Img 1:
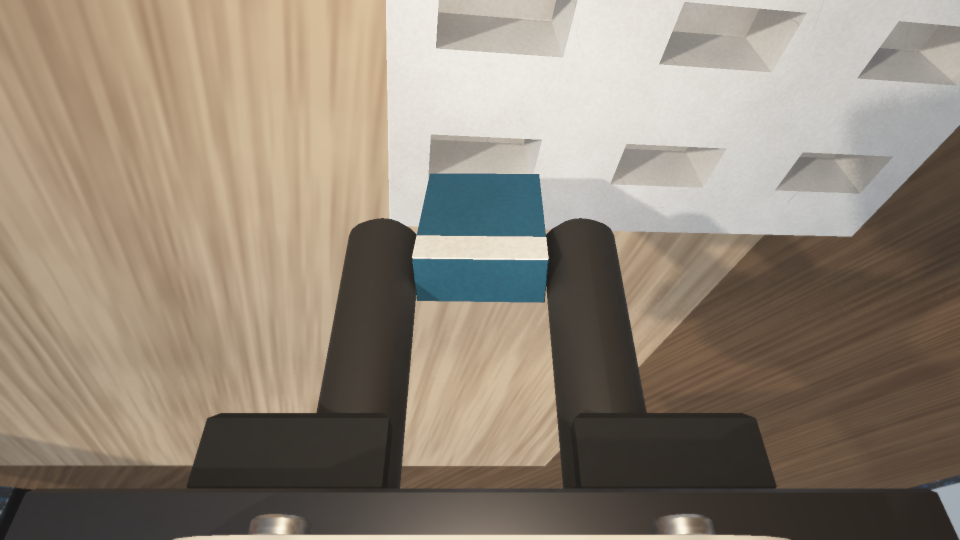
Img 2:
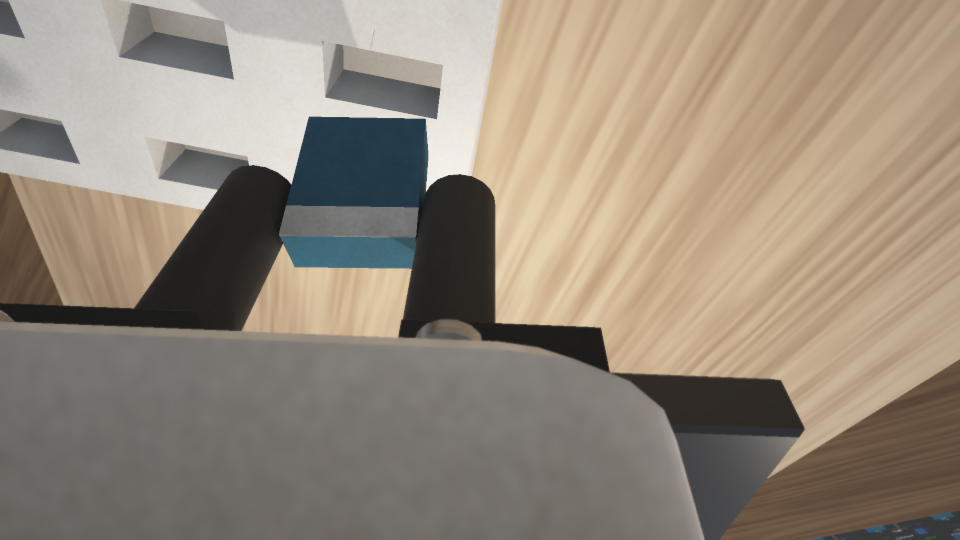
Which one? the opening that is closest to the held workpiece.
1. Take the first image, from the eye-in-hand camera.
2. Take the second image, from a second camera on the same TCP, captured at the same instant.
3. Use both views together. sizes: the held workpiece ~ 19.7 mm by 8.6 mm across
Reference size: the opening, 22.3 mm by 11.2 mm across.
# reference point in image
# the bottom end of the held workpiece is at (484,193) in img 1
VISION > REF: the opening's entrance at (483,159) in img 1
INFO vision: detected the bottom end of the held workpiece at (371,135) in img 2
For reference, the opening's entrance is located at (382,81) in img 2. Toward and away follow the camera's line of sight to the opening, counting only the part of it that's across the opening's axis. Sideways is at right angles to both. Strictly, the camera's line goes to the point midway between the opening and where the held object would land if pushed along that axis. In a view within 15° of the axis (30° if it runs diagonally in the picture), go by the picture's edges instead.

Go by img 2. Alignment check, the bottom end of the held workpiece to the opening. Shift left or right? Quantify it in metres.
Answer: Left, 0.003 m

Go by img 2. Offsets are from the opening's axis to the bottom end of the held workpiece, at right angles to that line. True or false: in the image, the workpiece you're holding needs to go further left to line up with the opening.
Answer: True

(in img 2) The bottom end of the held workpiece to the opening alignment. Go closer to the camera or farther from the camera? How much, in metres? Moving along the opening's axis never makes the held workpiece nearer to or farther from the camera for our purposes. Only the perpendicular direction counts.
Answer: Closer, 0.003 m

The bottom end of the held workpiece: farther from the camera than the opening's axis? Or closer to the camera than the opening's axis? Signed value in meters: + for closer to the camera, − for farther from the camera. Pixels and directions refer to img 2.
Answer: -0.003

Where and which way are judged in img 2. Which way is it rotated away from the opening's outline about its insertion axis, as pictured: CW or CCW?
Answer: CCW

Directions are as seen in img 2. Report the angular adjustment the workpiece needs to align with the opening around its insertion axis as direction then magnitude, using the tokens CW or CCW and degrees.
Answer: CW 7

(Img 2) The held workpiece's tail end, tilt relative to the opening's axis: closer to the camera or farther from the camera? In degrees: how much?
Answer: Farther, 8°

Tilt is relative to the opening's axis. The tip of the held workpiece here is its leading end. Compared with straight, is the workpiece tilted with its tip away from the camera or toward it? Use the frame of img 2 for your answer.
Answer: It's tilted with its tip toward the camera.

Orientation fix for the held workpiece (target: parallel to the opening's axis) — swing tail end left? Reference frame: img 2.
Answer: Yes

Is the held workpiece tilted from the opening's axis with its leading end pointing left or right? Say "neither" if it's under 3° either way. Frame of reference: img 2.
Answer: Left

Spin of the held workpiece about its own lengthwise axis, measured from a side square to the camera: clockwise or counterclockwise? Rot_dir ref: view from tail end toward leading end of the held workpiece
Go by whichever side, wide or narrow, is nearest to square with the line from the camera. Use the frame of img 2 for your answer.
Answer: Counterclockwise

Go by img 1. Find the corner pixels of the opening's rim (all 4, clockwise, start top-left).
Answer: (430,134), (542,139), (531,181), (428,177)

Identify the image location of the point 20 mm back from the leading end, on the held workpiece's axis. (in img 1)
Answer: (481,260)

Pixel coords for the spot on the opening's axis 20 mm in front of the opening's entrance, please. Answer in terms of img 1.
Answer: (492,230)

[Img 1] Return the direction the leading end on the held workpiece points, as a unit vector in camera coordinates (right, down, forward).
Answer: [0.03, -0.62, 0.78]

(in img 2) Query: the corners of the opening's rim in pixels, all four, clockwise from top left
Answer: (322,40), (443,65), (437,119), (325,97)

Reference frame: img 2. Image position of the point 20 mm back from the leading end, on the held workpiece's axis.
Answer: (356,226)

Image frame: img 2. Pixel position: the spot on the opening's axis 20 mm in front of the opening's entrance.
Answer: (353,136)

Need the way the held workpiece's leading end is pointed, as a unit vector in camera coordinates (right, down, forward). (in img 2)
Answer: [0.00, -0.84, 0.55]

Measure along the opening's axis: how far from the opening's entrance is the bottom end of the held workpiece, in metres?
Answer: 0.014 m

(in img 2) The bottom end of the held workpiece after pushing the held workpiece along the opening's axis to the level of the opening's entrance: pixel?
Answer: (388,99)

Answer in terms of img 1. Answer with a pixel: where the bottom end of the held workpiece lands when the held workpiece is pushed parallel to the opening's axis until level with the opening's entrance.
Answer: (478,146)
